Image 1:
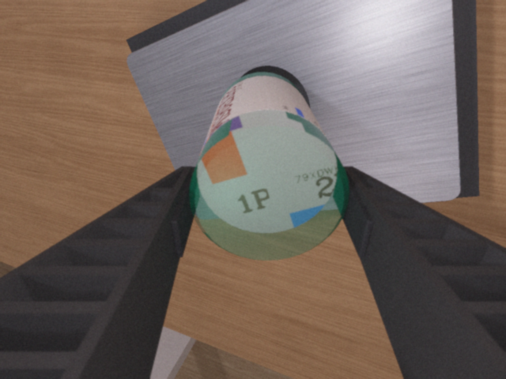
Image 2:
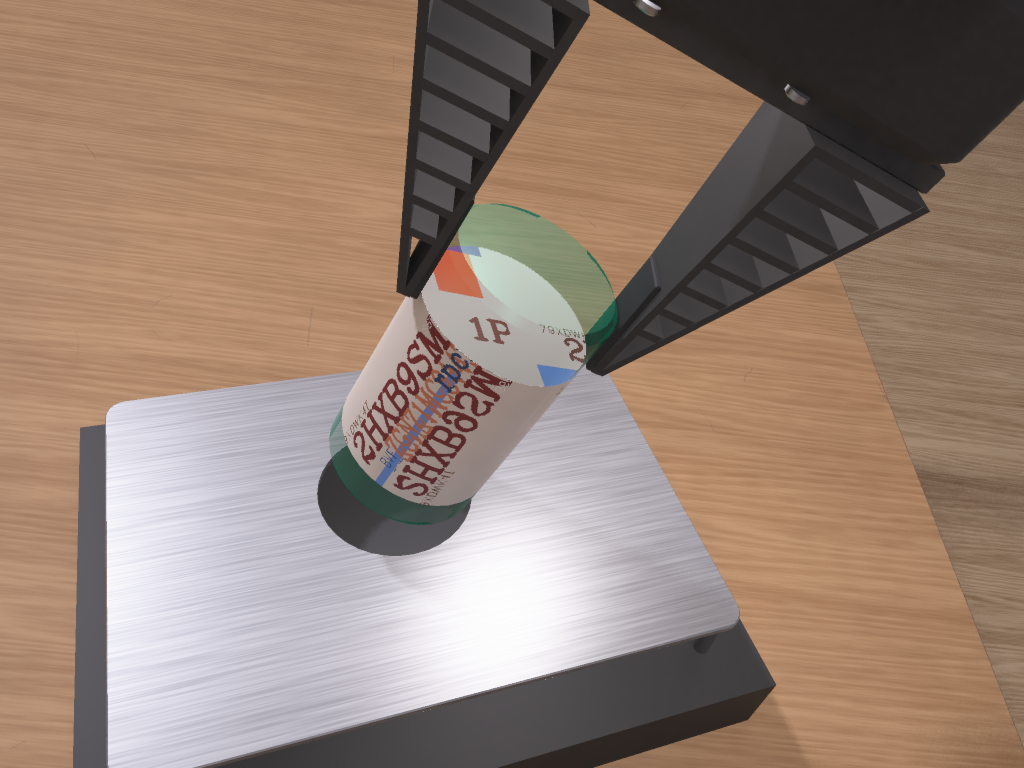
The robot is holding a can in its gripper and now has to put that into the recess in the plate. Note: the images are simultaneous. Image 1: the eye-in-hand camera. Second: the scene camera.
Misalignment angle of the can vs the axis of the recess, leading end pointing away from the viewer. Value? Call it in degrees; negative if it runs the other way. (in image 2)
1
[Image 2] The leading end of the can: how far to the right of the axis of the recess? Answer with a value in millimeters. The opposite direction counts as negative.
1.4
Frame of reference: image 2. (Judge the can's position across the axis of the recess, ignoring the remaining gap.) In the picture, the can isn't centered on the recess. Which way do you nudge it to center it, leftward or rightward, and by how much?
Leftward, 1.4 mm
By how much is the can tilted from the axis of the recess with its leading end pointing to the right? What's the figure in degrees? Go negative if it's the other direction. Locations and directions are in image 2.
-21
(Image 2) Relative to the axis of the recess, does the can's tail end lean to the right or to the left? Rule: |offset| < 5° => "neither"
Right
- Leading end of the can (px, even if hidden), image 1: (261,118)
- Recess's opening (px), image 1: (268,110)
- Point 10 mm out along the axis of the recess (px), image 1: (262,115)
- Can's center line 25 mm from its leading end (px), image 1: (263,135)
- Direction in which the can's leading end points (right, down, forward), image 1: [0.00, -0.51, 0.86]
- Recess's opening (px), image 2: (395,490)
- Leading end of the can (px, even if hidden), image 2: (402,459)
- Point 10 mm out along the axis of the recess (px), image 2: (396,470)
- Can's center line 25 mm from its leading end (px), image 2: (436,411)
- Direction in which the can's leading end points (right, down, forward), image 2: [-0.48, 0.62, 0.63]
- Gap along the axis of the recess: 15.4 mm
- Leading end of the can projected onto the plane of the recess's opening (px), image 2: (400,490)
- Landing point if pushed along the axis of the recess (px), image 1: (270,110)
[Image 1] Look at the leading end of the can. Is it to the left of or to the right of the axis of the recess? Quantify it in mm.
Right, 1.4 mm
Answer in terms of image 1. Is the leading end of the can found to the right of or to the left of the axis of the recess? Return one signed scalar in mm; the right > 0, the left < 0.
1.4
